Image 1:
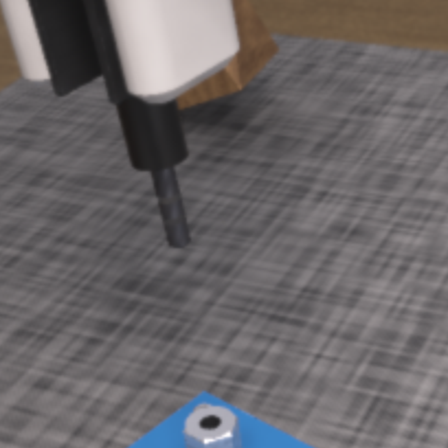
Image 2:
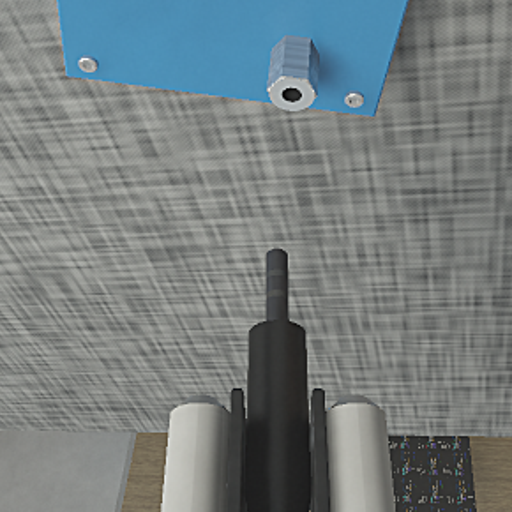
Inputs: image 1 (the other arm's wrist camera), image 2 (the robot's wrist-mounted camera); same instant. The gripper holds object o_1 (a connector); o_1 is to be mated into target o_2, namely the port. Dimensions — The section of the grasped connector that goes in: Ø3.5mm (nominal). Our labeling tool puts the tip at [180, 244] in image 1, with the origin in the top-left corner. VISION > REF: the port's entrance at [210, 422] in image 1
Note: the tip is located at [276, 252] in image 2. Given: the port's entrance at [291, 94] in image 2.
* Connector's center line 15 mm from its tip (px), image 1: [158, 151]
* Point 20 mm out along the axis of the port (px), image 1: [194, 328]
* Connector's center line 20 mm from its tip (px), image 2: [277, 374]
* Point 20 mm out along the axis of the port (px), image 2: [284, 175]
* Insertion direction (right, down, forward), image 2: [0.09, -0.71, 0.70]
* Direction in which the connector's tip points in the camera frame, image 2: [0.01, -0.71, 0.70]
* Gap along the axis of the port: 36 mm
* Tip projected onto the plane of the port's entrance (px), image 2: [291, 94]
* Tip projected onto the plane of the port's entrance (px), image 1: [210, 423]
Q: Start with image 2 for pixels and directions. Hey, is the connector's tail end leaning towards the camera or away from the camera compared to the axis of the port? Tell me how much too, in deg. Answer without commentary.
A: 0.4 degrees towards
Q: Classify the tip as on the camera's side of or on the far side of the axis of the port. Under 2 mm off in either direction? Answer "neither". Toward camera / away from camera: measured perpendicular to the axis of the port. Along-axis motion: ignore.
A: neither
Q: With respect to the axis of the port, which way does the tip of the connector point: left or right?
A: Left
